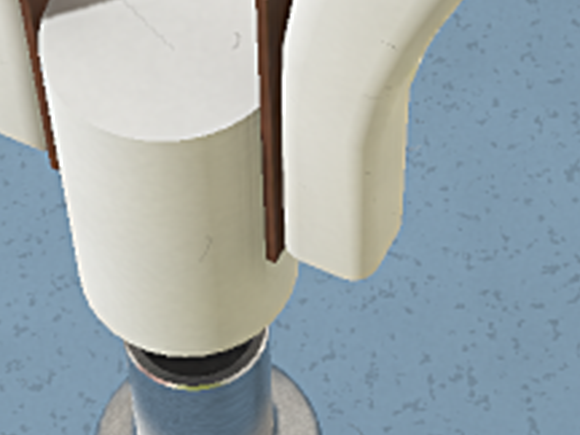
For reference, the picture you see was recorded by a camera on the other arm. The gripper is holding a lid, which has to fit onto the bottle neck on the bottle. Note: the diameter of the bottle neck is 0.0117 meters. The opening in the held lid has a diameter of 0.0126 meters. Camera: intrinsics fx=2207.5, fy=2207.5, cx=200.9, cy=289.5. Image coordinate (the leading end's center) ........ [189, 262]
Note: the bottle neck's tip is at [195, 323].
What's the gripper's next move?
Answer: It's lined up and straight, so push it straight on.
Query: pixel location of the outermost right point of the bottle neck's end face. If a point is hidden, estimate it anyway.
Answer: [268, 316]
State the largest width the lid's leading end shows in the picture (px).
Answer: 219 px
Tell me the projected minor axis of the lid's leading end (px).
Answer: 187 px
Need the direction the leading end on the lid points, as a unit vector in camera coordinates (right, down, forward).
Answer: [0.05, 0.51, 0.86]
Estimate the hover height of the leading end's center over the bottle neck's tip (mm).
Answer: 9 mm
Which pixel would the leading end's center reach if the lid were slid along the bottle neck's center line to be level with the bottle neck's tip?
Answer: [195, 323]
